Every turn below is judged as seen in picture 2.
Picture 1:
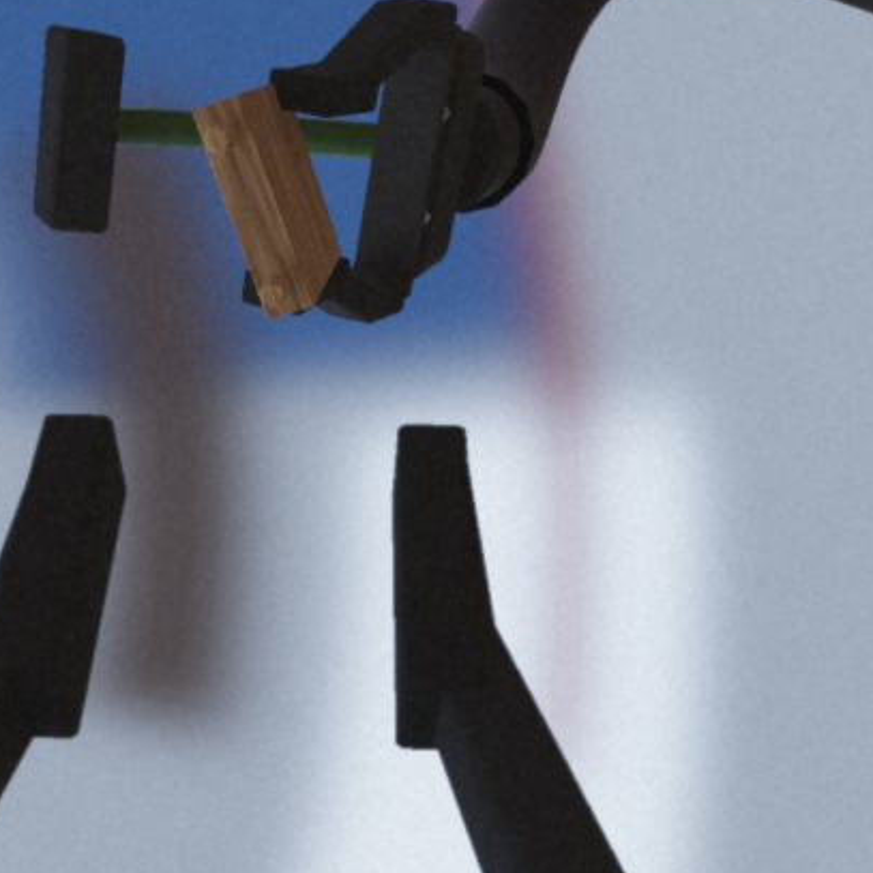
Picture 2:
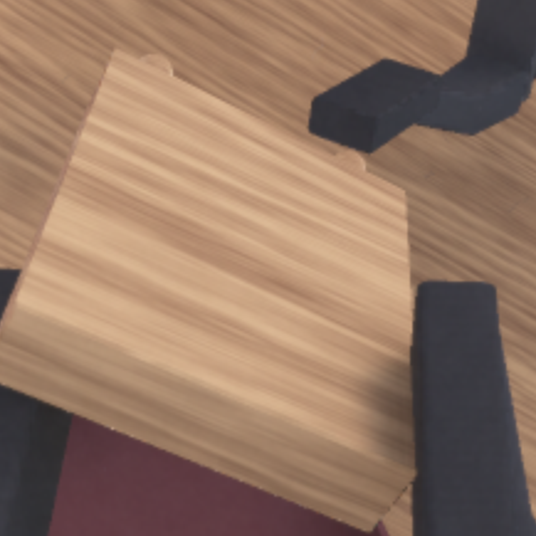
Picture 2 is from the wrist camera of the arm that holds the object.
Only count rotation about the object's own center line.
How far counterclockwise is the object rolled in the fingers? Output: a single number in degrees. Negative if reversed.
-28
